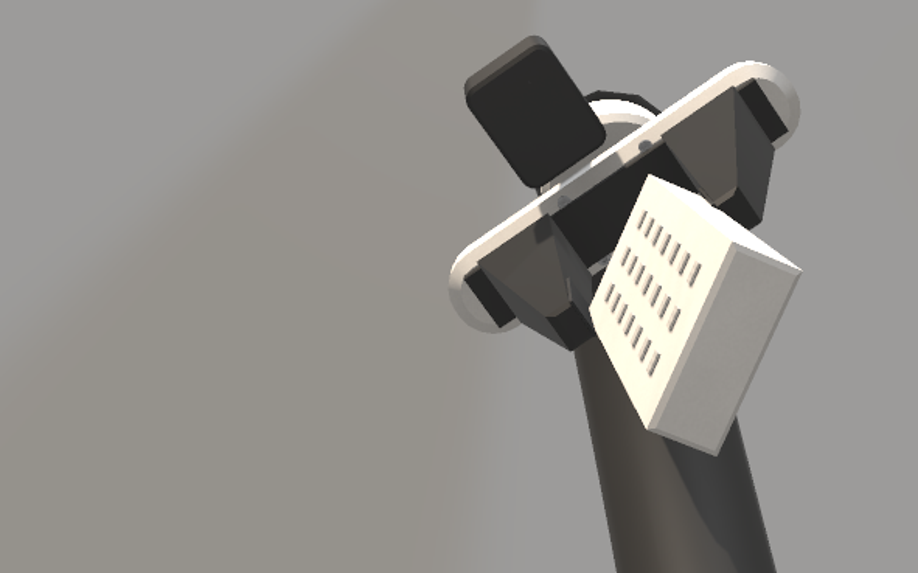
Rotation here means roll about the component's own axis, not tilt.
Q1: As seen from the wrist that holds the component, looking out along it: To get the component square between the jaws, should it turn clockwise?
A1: no
